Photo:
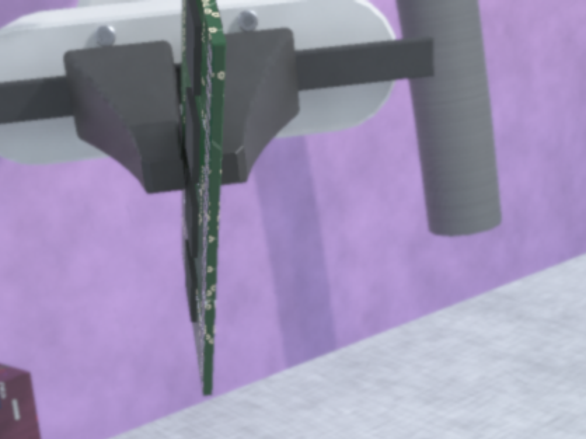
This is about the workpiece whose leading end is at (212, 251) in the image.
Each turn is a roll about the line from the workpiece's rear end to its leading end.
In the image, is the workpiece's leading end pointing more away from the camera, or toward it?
Toward

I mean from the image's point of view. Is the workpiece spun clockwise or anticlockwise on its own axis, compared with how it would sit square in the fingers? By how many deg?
7° clockwise

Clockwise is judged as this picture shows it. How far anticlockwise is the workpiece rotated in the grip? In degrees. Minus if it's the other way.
-7
